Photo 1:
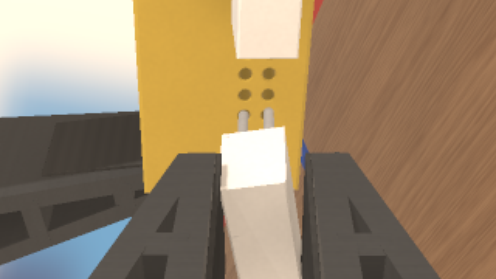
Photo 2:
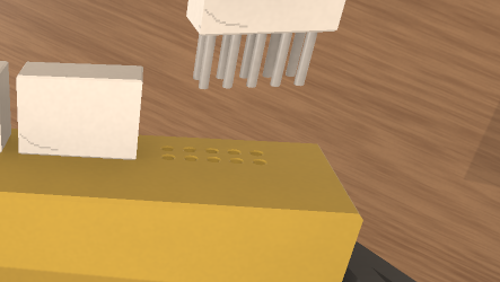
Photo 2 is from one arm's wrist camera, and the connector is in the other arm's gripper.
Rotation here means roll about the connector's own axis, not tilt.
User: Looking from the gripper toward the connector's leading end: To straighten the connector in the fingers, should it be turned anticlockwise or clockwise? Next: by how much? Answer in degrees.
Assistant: Clockwise, 8 deg
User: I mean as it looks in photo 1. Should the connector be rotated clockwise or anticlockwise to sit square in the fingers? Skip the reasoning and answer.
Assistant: Clockwise
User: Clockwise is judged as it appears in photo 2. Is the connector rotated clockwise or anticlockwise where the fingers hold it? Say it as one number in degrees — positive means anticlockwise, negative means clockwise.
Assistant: 8
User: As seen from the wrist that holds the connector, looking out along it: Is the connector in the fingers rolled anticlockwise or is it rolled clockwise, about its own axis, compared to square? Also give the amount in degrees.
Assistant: Anticlockwise, 8 deg
